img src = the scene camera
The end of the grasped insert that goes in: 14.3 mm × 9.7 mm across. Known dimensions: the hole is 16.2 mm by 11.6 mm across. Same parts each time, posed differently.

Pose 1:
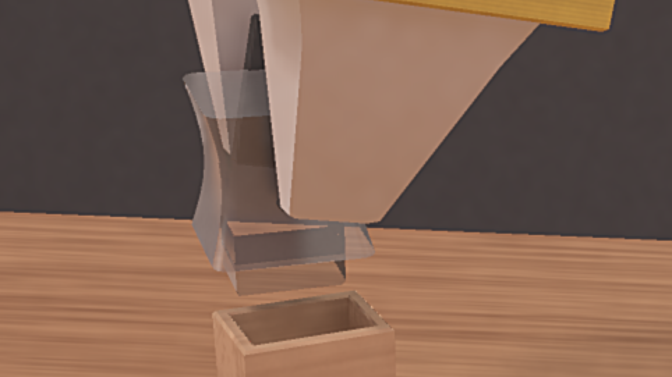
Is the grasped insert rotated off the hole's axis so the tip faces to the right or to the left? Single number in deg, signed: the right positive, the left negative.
-1
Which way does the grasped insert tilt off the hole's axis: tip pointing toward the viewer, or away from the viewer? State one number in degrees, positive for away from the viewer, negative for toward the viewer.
3
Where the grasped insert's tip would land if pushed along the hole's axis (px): (285, 306)
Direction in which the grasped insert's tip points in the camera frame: [-0.05, 0.90, 0.43]
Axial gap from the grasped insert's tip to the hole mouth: 4.3 mm

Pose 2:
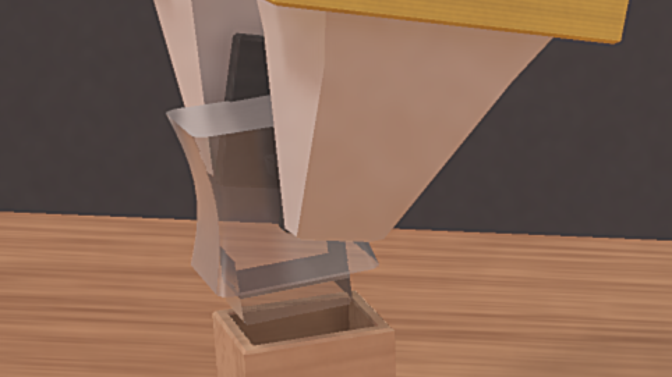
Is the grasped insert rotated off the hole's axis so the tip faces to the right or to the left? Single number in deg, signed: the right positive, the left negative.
5
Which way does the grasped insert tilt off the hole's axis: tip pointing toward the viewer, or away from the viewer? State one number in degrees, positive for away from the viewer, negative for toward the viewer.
-4
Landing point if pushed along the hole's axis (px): (290, 322)
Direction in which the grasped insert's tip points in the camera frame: [0.06, 0.94, 0.35]
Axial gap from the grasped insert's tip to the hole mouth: 2.5 mm

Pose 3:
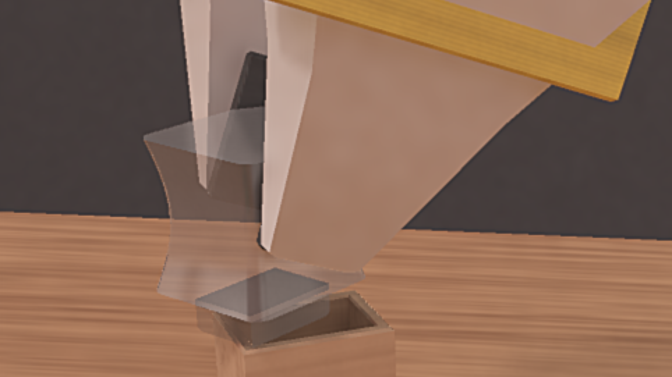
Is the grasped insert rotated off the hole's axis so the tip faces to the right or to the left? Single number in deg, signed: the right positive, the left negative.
0
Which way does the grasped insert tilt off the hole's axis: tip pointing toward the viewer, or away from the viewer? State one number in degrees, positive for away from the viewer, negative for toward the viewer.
0
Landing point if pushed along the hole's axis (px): (265, 324)
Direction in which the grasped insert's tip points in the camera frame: [-0.03, 0.92, 0.39]
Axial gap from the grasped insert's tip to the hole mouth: 0.2 mm

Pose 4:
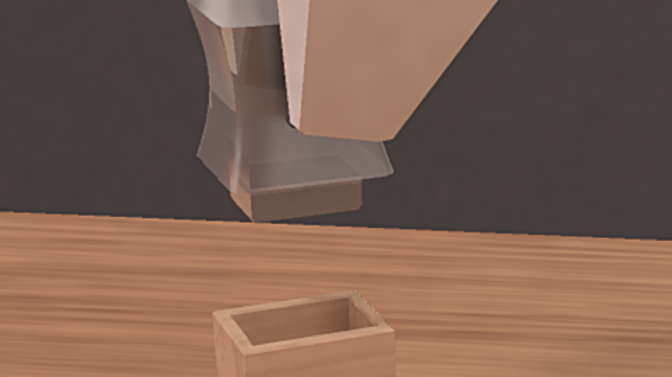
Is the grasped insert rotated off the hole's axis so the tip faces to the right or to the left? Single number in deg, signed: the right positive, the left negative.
0
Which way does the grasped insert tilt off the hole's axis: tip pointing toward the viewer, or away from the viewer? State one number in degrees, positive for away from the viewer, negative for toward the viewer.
0
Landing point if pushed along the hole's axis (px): (302, 319)
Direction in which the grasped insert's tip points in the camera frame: [-0.03, 0.92, 0.39]
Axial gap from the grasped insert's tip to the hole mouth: 15.9 mm

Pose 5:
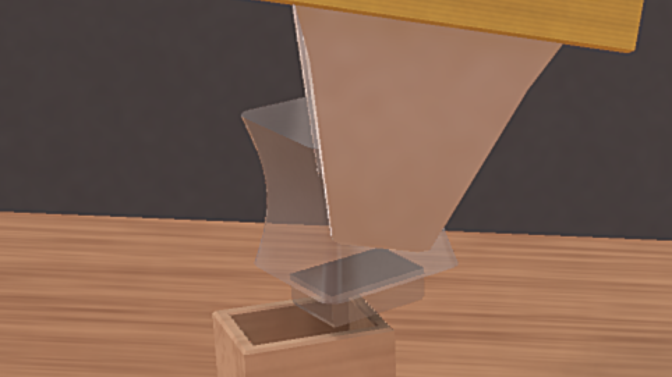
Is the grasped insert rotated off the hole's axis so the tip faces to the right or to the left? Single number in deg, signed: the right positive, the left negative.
1
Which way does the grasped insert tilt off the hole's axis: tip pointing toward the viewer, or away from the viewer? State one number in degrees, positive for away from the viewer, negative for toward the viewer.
2
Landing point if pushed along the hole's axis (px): (359, 318)
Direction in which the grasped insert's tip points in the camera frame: [-0.01, 0.90, 0.43]
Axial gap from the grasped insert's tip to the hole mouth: 2.3 mm

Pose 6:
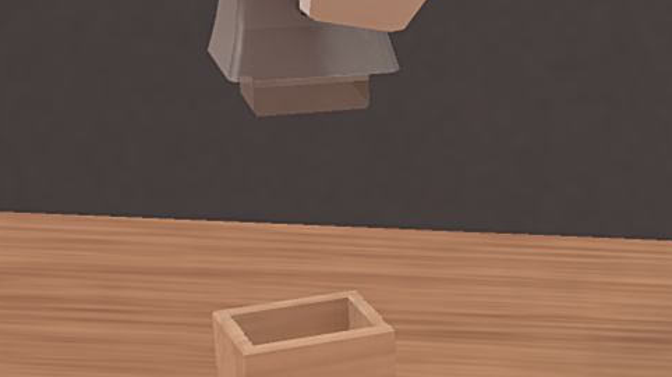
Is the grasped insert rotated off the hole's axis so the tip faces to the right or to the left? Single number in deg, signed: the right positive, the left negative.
0
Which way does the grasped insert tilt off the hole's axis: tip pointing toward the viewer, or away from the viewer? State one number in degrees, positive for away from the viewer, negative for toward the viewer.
0
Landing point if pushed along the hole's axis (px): (315, 315)
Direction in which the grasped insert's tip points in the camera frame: [-0.03, 0.92, 0.39]
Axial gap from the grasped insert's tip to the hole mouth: 29.1 mm

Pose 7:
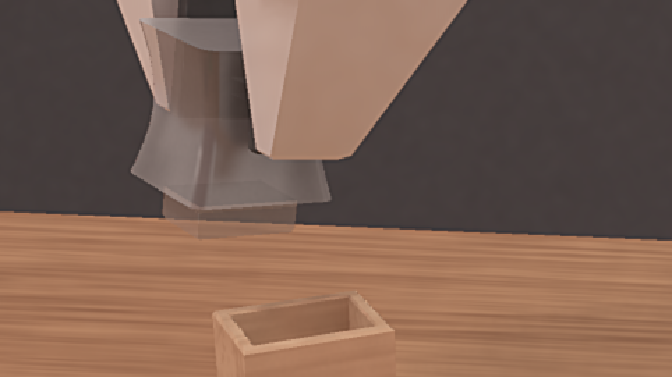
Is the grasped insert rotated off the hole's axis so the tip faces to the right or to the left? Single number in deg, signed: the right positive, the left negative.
-8
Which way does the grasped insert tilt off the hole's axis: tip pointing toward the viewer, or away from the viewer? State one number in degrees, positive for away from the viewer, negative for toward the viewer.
-2
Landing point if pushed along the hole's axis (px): (233, 295)
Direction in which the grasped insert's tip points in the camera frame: [-0.15, 0.93, 0.33]
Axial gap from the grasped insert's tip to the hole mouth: 10.0 mm

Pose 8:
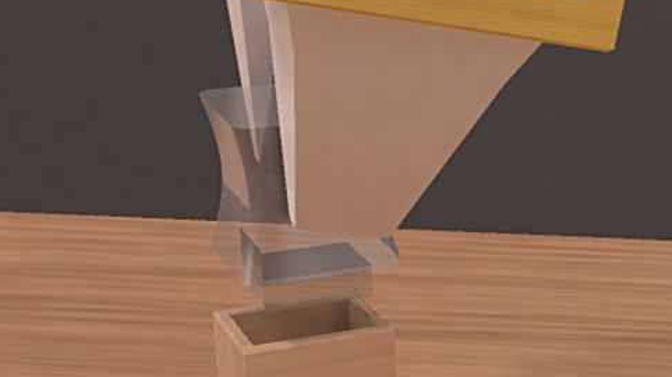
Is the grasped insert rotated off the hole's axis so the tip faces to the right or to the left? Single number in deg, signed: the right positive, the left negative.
0
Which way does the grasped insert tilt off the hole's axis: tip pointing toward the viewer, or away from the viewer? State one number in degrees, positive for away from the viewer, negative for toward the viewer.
0
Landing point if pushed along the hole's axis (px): (309, 319)
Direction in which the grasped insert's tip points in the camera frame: [-0.03, 0.92, 0.39]
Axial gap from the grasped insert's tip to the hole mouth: 3.7 mm
